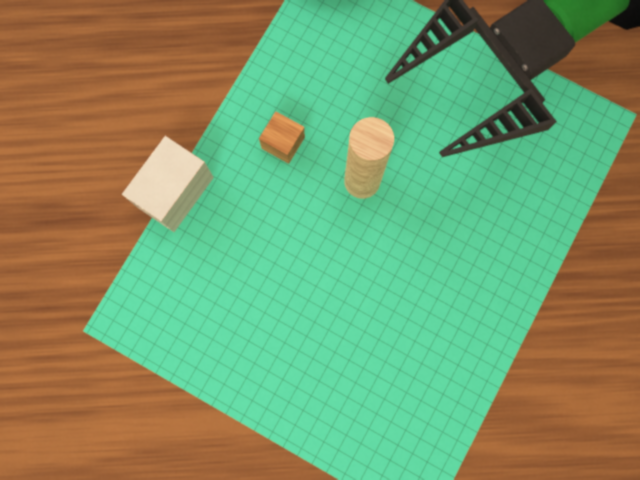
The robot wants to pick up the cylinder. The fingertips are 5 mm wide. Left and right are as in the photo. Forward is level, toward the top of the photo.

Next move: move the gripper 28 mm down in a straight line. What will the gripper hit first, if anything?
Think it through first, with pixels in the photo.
Path of the gripper's tip: (413, 117) to (408, 129)
Height above the table: 115 mm to 86 mm
Nothing is in the way.
Answer: Nothing
